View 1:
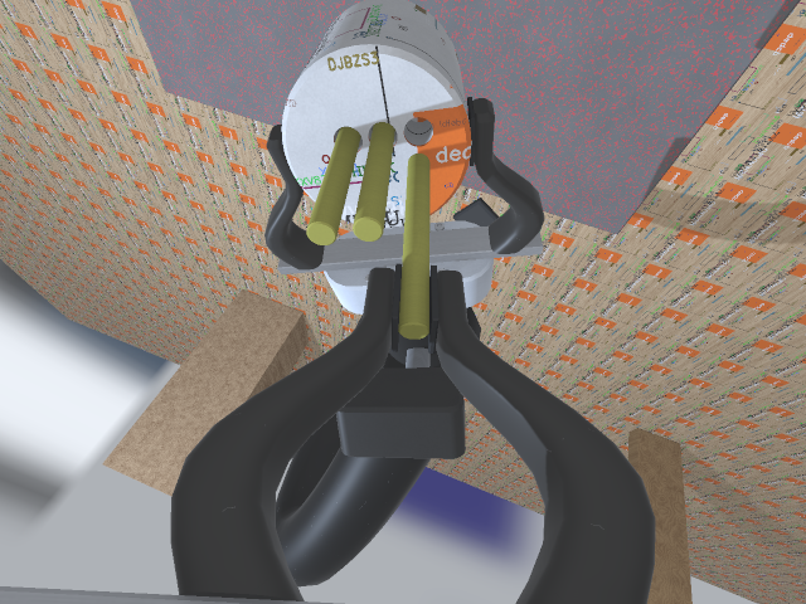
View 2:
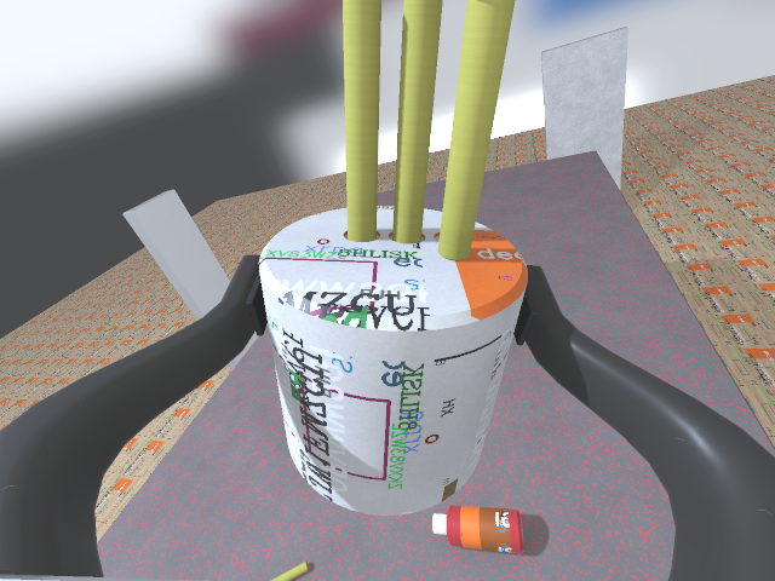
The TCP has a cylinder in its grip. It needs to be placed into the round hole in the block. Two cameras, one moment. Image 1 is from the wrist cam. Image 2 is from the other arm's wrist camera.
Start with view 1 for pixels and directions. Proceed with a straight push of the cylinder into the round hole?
Not yet. Swing the cylinder's back end 6° towards the camera, pivoting on its tip. Shift the cylinder 1.0 cm towards the camera. Then slide it straight in.
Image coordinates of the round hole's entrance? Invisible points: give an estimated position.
(418, 132)
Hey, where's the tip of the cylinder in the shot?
(418, 162)
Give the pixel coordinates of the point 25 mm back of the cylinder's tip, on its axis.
(417, 214)
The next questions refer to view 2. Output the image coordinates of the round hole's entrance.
(451, 238)
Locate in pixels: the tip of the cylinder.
(453, 253)
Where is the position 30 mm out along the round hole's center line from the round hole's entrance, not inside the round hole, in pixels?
(470, 102)
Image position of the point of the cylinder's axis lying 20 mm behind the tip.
(466, 163)
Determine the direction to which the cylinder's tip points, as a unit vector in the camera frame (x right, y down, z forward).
[-0.02, 0.80, 0.60]
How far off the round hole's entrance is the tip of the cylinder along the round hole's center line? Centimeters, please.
0.0 cm
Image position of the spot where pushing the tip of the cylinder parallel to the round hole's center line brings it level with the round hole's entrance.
(453, 254)
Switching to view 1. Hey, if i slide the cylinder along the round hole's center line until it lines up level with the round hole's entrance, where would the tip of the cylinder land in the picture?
(418, 161)
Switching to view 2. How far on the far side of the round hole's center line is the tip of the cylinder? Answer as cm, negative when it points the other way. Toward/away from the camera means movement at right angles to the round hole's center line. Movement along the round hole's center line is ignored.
-0.9
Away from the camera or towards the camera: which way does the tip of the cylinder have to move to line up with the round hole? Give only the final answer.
away
